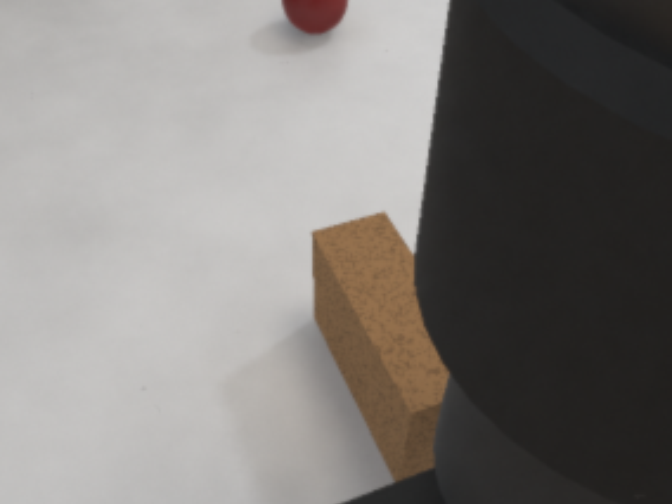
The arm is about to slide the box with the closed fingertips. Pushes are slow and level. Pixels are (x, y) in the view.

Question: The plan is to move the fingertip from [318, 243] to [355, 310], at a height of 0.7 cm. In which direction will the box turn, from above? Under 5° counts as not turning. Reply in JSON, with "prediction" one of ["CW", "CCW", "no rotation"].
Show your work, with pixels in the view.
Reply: In the view, it goes mostly down.
The center of mass is at [391, 345]. Projected to the push's height, it's at [387, 373].
The push's line passes through the center of mass.
Pushing down, through the center of mass, slides it with almost no turn.
Answer: {"prediction": "no rotation"}
